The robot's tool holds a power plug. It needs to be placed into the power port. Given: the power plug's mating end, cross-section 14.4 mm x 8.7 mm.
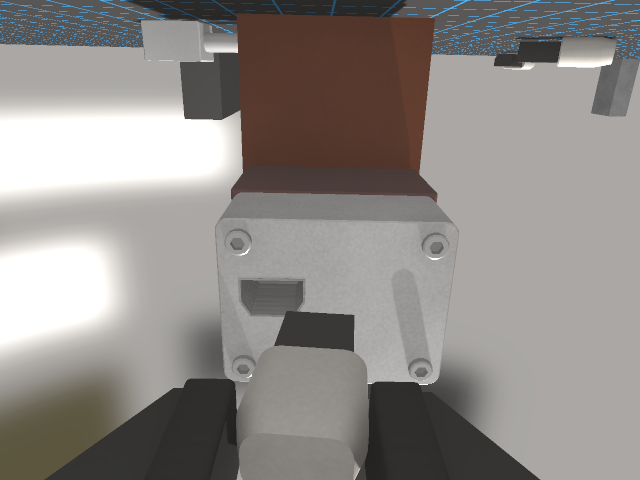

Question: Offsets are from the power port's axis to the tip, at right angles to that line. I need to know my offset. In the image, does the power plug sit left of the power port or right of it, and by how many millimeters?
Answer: Right of it, 11.6 mm
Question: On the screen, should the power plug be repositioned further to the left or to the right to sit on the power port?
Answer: It should be repositioned further to the left.
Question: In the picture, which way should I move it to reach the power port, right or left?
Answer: left
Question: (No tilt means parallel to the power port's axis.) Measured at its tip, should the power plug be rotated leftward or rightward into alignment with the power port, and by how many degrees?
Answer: Leftward, 5°
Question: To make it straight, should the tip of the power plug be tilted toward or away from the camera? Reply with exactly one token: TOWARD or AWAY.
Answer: TOWARD
